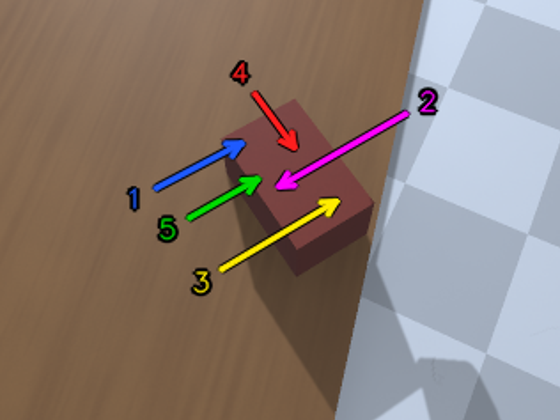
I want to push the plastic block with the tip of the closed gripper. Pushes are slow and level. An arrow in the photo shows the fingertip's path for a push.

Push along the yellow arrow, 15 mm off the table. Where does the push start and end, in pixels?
From [221, 269] to [336, 201]

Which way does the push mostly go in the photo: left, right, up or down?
right

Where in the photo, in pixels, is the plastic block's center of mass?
[295, 187]

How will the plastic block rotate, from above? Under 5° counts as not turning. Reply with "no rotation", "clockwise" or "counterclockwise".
counterclockwise
